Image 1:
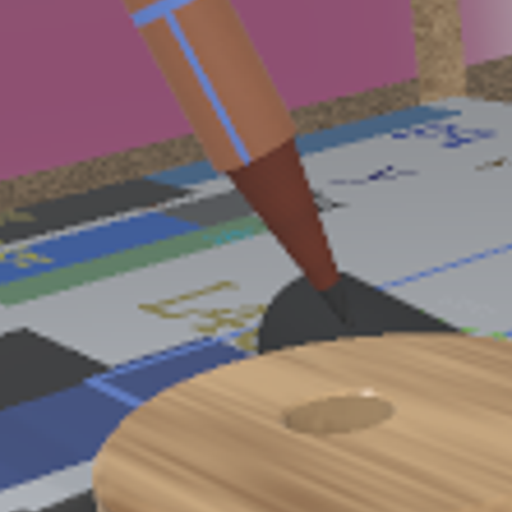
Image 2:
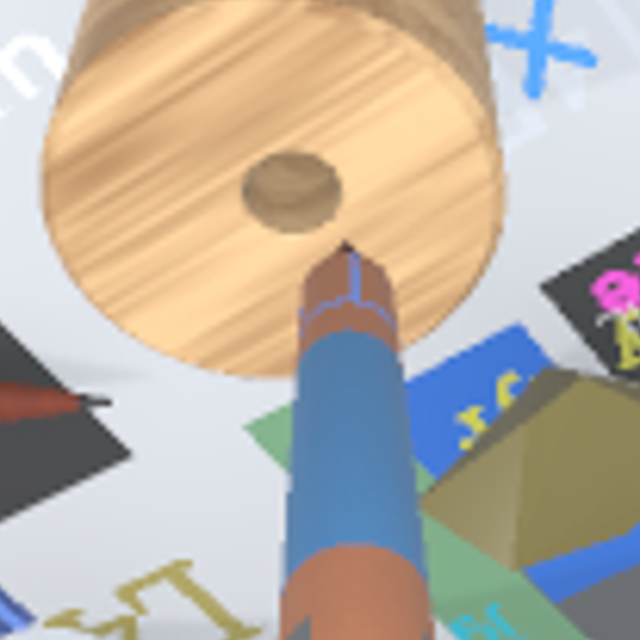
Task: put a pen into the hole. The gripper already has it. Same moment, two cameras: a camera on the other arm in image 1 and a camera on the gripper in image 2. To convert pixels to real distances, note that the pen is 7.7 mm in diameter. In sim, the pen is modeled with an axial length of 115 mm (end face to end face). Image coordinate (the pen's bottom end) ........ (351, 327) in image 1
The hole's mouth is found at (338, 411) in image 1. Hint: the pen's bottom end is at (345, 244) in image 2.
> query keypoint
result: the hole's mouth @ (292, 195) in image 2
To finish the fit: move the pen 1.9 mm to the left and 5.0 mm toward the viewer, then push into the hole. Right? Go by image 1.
No. Swing the pen's tail end 21 deg to the right, pivoting on its leading end. Then make that move, and push it straight in.
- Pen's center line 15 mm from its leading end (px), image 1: (269, 174)
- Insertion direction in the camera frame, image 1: [0.12, 0.94, 0.31]
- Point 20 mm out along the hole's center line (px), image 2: (285, 324)
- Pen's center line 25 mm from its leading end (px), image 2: (348, 324)
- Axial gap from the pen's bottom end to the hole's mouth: 5.7 mm
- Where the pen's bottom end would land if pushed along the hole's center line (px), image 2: (346, 210)
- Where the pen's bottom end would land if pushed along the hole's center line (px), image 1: (358, 388)
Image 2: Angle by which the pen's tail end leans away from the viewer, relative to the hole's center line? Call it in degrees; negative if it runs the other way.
-21
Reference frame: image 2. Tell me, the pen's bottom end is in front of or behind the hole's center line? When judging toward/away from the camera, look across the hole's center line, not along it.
Behind
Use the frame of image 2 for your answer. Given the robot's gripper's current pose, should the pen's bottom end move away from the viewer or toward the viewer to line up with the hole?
Toward
